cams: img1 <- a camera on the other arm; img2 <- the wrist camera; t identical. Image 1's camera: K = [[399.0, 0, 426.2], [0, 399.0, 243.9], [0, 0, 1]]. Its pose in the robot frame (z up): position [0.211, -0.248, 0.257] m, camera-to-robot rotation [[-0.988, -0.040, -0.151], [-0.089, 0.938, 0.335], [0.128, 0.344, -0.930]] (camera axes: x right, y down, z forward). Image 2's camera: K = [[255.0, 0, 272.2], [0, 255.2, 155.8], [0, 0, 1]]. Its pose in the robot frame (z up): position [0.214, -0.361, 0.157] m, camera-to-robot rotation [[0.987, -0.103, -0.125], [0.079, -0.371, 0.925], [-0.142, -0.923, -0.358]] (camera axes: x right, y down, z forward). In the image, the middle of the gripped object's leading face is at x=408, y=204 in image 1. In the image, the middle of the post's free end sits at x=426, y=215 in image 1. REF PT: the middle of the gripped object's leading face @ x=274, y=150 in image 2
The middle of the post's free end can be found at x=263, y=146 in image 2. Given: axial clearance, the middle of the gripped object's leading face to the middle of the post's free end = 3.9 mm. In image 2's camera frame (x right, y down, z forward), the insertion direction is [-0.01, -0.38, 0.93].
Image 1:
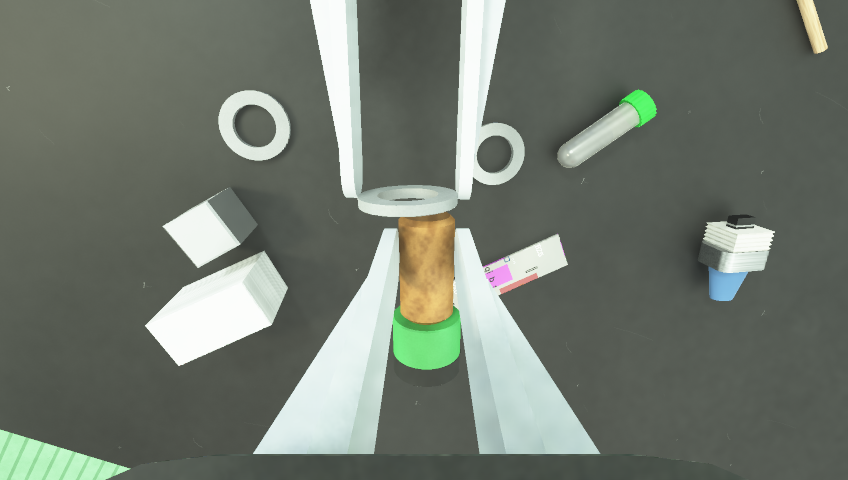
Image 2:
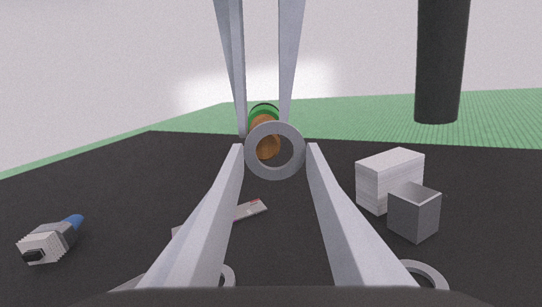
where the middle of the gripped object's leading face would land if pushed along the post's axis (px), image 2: x=274, y=147
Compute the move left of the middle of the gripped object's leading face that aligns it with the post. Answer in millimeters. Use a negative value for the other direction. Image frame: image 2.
+7.5
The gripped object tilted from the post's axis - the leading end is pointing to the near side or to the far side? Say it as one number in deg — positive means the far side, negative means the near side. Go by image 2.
0
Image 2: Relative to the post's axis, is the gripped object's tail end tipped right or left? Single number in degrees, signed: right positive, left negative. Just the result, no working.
+1
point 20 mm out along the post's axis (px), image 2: x=262, y=157
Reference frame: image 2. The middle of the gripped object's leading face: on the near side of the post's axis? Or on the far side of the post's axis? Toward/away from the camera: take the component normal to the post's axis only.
far side
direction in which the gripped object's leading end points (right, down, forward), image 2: [-0.03, -0.38, 0.92]
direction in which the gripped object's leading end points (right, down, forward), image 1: [0.02, 0.95, 0.32]
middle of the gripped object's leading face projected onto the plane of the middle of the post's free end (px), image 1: x=408, y=214
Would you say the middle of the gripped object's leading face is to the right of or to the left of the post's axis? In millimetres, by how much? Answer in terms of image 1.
7.4 mm left
